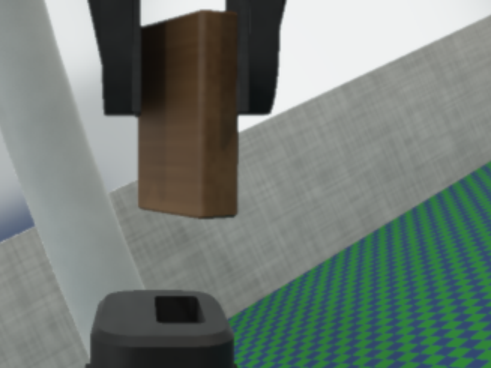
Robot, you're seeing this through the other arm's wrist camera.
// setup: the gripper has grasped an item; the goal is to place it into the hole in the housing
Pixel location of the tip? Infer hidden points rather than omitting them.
[185, 213]
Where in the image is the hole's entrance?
[178, 308]
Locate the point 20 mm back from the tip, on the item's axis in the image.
[185, 91]
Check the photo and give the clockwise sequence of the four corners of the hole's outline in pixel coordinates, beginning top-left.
[154, 295], [196, 295], [206, 323], [156, 323]
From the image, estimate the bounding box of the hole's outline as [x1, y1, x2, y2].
[154, 295, 206, 323]
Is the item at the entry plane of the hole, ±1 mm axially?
no
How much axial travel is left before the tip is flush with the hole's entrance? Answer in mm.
17 mm
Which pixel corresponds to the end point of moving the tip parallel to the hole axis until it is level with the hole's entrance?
[184, 317]
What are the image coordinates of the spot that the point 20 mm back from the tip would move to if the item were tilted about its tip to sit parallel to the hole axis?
[185, 91]
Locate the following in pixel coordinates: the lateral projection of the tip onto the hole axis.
[178, 209]
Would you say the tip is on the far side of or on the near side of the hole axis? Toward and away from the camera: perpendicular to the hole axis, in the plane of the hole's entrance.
near side
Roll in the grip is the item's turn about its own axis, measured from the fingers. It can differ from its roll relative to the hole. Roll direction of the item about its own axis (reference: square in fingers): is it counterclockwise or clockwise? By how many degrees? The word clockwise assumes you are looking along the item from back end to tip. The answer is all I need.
30° counterclockwise
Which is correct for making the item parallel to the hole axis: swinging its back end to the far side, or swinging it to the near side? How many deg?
0°
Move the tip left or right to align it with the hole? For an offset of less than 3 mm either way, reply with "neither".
neither
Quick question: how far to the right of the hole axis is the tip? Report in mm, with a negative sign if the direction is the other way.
1
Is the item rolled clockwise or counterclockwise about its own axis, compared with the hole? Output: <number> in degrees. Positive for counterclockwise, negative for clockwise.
30
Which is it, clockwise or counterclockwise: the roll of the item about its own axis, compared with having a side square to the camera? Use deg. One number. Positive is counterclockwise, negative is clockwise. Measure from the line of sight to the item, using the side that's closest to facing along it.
33
